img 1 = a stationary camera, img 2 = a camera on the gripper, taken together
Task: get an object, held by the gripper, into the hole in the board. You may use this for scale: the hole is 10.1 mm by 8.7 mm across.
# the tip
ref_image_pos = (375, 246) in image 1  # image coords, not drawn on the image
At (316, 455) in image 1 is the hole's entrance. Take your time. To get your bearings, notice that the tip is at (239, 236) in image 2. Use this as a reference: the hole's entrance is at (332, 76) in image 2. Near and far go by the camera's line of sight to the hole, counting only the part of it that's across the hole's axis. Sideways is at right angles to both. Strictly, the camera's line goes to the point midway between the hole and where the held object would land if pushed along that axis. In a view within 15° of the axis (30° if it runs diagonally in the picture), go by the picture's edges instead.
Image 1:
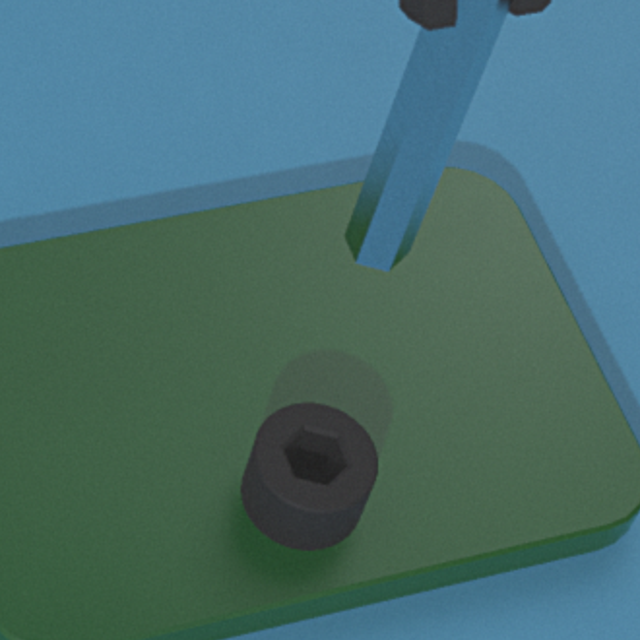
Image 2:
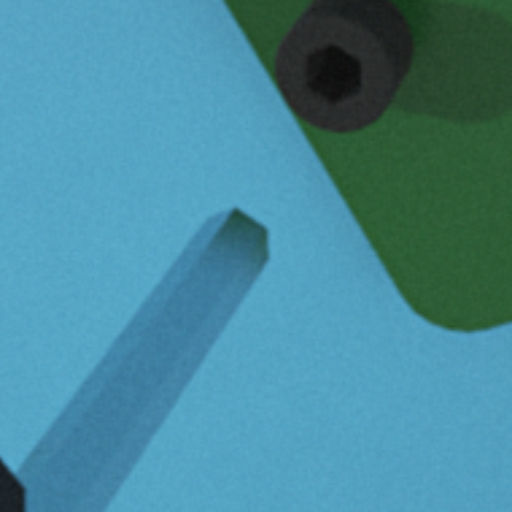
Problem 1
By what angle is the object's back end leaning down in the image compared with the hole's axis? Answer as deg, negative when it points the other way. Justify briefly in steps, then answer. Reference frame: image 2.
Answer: Tip at (239, 236)
30 mm back along its center line: (135, 385)
If it were straight, that would be at (141, 383)
The difference has a component of 3.0 px down in the image
At about 7.17 px/mm, that's 3.0 / 7.17 = 0.4 mm
Its back end leans asin(0.4 / 30) = 1° that way, so its tip points up in the image
So: 1
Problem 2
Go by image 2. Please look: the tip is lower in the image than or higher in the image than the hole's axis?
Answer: higher
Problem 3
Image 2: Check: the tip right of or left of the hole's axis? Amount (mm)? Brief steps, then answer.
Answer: Tip at (239, 236), hole at (332, 76)
Gap along the axis ≈ 49.9 mm
Pushed straight in, it lands at (352, 67)
Its miss has a component of 19.5 px right
Scale that way ≈ 6.3 px/mm
Offset = 19.5 / 6.3 = 3.1 mm
So: 3.1 mm right
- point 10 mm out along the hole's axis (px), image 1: (329, 421)
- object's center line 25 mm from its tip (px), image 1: (417, 138)
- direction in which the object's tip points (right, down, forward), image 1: [-0.12, 0.60, 0.79]
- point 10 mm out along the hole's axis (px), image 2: (313, 105)
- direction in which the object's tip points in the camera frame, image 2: [0.38, -0.60, 0.70]
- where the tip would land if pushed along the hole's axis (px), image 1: (308, 434)
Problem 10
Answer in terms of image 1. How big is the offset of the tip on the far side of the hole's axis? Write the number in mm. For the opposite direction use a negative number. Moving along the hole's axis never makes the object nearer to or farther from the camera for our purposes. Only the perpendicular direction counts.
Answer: 3.0
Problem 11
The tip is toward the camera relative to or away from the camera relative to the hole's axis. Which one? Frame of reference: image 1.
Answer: away
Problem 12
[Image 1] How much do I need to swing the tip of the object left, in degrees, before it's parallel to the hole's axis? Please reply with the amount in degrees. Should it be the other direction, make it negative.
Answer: -1
